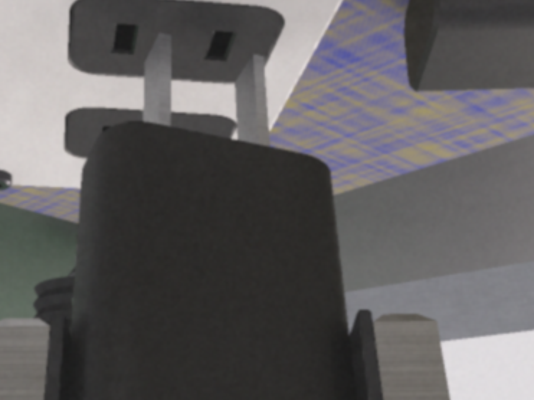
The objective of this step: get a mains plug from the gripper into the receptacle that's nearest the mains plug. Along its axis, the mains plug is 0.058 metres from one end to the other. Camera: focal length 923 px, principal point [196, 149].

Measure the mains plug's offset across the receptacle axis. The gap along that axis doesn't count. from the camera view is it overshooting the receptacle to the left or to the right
to the right

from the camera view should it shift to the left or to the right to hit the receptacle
to the left

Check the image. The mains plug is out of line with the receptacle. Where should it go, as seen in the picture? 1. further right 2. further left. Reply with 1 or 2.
2

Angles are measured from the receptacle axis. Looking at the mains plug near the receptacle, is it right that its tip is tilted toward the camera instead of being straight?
No

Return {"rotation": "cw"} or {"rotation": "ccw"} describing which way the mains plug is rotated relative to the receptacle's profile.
{"rotation": "cw"}
